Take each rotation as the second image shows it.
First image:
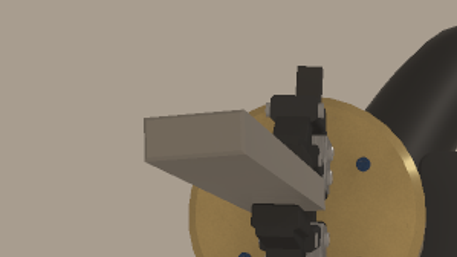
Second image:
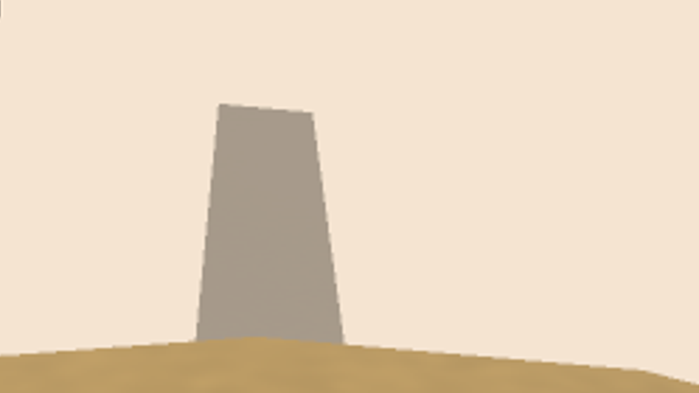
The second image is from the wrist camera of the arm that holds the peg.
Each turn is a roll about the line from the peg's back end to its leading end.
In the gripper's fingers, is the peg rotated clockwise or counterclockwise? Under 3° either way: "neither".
Clockwise

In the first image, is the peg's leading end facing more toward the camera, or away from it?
Toward
